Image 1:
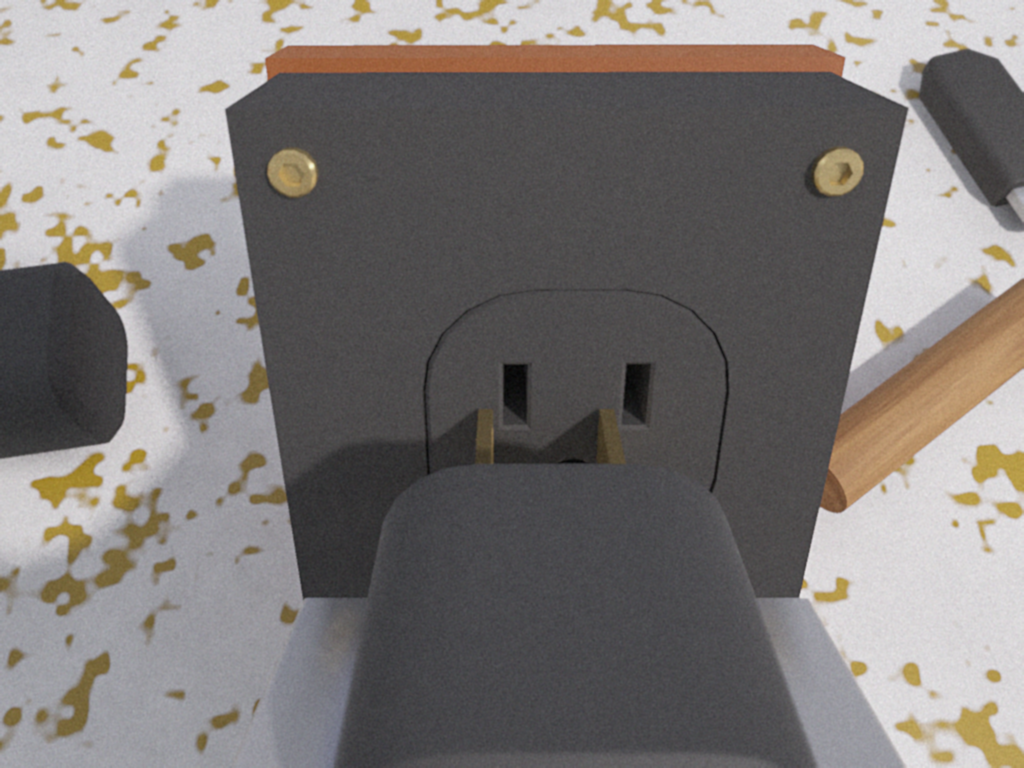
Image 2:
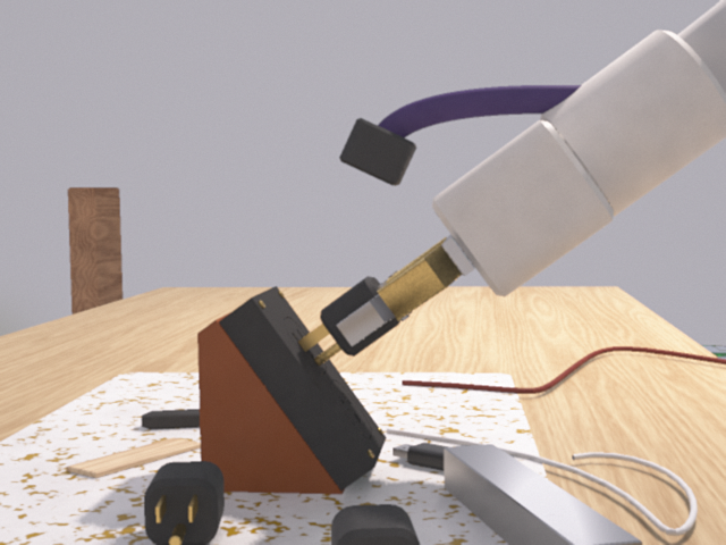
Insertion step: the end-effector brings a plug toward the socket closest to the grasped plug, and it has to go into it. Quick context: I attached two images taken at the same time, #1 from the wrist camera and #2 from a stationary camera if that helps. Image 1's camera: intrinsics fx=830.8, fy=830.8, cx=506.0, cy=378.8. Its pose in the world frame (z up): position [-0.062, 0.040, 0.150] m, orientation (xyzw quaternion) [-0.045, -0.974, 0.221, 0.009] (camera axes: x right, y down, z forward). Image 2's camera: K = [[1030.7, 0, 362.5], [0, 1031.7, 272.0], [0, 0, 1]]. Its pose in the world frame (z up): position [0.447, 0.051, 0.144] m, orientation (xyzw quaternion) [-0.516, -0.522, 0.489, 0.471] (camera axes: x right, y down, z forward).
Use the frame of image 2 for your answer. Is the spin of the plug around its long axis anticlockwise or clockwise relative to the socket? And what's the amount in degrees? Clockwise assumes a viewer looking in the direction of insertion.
0 degrees

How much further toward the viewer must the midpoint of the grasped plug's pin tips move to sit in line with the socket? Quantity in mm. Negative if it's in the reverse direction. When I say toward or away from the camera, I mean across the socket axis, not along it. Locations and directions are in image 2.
-3.0

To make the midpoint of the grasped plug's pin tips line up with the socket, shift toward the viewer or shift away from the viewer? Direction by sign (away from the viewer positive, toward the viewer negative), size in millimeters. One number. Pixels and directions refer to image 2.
3.0

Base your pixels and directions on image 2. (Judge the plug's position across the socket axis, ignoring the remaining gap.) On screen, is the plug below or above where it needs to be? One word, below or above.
below
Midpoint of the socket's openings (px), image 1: (573, 438)
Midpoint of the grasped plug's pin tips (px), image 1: (544, 472)
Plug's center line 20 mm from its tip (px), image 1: (553, 602)
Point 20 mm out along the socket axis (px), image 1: (590, 563)
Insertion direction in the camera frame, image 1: [0.00, -0.48, 0.88]
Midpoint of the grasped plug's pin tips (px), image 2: (309, 353)
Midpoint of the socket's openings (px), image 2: (305, 345)
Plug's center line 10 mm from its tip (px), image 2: (325, 341)
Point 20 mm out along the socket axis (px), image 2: (336, 322)
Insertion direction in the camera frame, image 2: [-0.80, 0.58, 0.14]
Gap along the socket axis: 0.2 mm
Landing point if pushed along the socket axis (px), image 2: (309, 353)
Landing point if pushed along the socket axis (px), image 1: (544, 471)
